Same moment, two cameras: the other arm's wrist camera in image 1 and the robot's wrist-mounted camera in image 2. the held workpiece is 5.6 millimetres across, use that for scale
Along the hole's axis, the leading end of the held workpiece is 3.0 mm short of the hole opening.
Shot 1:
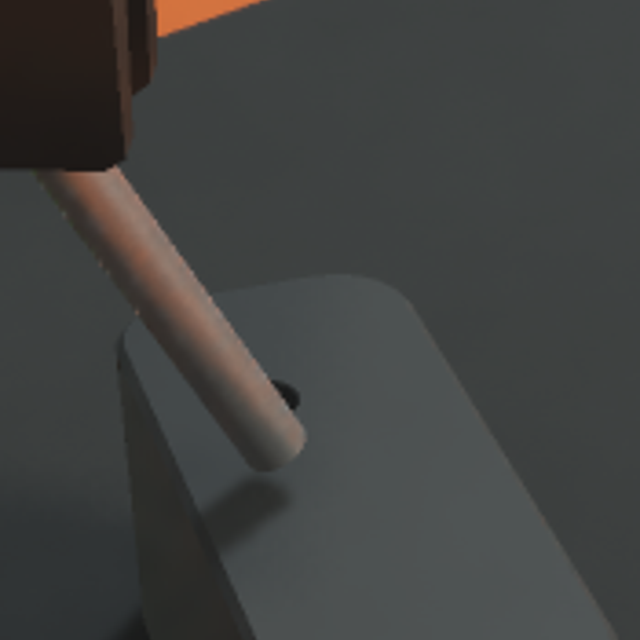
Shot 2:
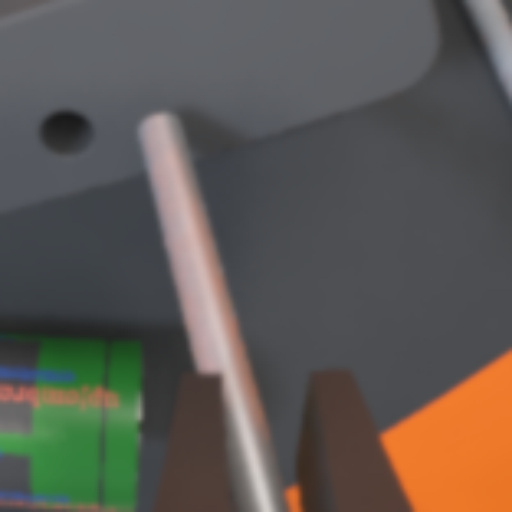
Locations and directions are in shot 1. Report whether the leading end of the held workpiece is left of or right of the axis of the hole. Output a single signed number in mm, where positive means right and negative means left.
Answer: 1.4
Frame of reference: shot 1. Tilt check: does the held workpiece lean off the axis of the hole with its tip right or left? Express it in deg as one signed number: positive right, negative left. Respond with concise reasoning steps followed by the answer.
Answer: Tip at [276, 446]
30 mm back along its center line: [99, 204]
If it were straight, that would be at [252, 132]
The difference has a component of 157.3 px left
At about 12.75 px/mm, that's 157.3 / 12.75 = 12.3 mm
Its tail end leans asin(12.3 / 30) = 24° that way, so its tip points right
=> 24
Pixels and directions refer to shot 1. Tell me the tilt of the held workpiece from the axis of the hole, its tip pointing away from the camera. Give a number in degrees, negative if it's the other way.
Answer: 10
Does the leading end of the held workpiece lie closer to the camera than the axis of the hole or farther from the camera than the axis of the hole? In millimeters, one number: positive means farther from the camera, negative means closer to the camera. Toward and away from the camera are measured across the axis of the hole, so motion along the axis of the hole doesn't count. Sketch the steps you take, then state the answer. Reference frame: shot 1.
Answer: Shot 1: tip at [276, 446], hole at [256, 401]
Shot 2: tip at [159, 127], hole at [67, 134]
Let g be the gap along the axis, d the offset away from shot 1's camera, and s the offset to the right in shot 1
s ≈ 1.4 mm
In shot 1 it looks -4.0 mm out along the axis: 0.85 g + 0.52 d = -4.0
In shot 2 it looks 11.5 mm across the axis (right is positive): -0.95 d - 0.32 s = 11.5
Solving: g = 3.0 mm, d = -12.6 mm
=> -12.6
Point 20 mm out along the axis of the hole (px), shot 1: [241, 203]
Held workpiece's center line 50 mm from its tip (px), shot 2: [259, 502]
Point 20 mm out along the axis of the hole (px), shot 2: [51, 222]
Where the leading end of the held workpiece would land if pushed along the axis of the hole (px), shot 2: [159, 115]
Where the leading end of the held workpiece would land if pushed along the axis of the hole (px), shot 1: [278, 476]
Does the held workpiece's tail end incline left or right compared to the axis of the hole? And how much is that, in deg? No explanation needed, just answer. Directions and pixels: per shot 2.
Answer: Right, 15 degrees
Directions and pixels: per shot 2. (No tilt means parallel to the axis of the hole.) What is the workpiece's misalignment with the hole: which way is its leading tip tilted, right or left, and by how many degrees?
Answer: Left, 15 degrees
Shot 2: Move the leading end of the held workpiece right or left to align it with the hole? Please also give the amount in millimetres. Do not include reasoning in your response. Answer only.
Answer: Left, 11.9 mm
